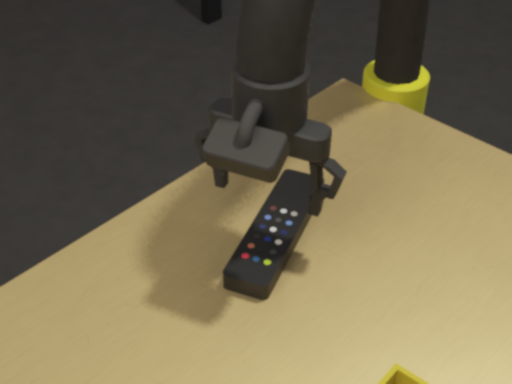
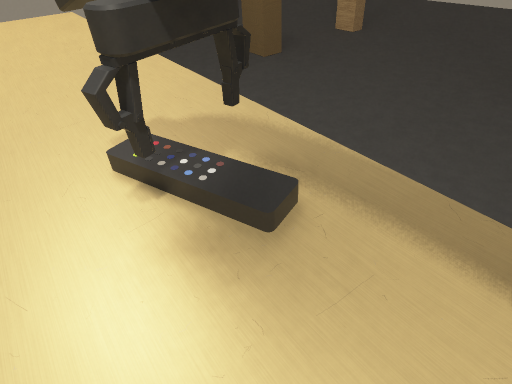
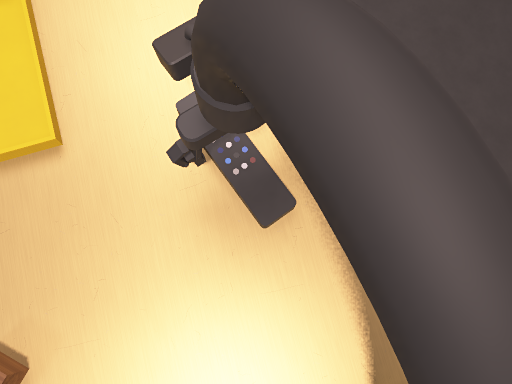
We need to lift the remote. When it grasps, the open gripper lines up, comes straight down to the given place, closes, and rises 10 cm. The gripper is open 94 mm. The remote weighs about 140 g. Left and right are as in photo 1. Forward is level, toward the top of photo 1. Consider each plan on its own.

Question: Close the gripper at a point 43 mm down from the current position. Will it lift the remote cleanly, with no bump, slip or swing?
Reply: Yes.

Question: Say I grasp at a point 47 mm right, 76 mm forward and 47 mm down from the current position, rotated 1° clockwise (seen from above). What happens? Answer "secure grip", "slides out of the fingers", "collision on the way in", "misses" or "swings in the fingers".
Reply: secure grip

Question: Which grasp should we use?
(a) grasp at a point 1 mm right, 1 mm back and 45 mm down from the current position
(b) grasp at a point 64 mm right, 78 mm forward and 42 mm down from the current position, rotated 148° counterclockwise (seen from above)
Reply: (a)

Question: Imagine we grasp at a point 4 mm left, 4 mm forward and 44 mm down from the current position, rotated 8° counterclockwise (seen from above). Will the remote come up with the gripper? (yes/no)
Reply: yes

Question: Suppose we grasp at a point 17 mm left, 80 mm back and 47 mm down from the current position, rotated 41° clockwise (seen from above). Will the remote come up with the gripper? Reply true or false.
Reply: false

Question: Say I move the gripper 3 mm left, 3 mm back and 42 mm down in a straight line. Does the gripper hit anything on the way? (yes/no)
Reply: no

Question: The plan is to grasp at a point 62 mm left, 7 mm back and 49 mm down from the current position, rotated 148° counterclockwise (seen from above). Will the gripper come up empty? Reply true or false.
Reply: true

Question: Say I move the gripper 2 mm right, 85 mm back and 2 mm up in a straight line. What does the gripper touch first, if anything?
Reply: Nothing

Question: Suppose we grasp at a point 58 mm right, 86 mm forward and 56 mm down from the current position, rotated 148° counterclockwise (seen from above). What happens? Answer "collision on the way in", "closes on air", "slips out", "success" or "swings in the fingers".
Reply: collision on the way in

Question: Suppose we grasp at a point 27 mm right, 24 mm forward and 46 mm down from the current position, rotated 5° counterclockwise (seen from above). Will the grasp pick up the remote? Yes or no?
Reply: Yes
